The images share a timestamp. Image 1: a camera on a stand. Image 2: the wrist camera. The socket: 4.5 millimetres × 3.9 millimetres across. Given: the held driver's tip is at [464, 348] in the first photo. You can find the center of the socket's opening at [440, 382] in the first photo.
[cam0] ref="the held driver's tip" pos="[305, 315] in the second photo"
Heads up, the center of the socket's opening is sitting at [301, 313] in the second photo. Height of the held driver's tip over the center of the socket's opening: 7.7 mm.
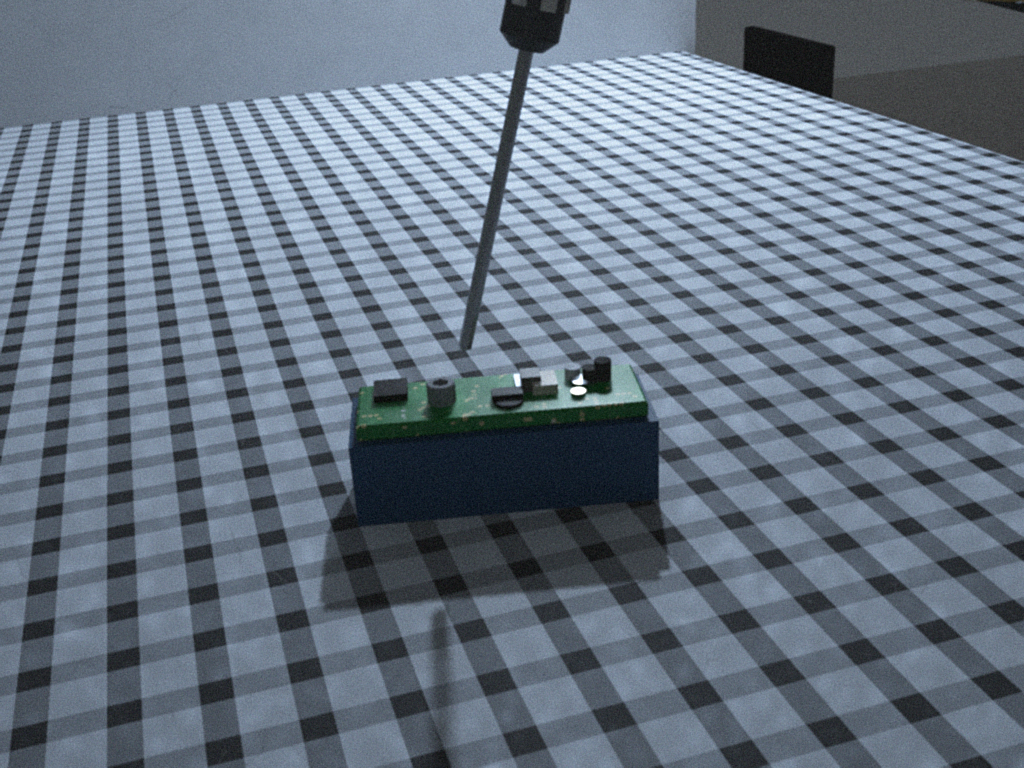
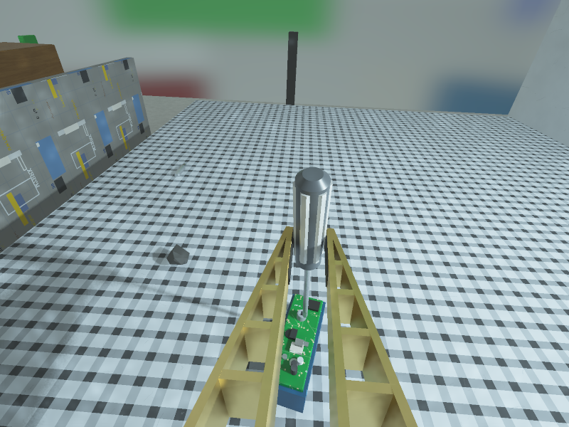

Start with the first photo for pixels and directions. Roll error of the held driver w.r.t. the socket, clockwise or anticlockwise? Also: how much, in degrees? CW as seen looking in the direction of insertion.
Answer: Unclear from this view: somewhere between 10° clockwise and 24° anticlockwise. A closer look or another angle would help.
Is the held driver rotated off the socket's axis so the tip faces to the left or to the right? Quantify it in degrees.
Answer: 15° left
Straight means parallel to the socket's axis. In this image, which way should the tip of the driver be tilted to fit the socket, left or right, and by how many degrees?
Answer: Right, 15 degrees
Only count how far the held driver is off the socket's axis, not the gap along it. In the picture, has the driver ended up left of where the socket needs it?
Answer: No
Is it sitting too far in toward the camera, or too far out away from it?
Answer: Too far out away from it
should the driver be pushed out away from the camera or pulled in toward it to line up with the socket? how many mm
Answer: pulled in toward the camera, 3.7 mm
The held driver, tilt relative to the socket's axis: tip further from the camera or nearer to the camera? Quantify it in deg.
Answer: 1° nearer
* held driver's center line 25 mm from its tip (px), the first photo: [483, 259]
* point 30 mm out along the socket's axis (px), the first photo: [431, 275]
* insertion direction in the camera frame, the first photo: [0.06, 0.90, 0.43]
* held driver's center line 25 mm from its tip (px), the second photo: [305, 301]
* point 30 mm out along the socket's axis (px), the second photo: [304, 288]
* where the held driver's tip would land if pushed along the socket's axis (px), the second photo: [304, 321]
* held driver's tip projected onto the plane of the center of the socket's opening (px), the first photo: [466, 374]
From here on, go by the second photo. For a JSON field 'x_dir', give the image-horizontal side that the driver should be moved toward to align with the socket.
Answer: left
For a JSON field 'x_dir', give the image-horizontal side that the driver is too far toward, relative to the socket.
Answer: right
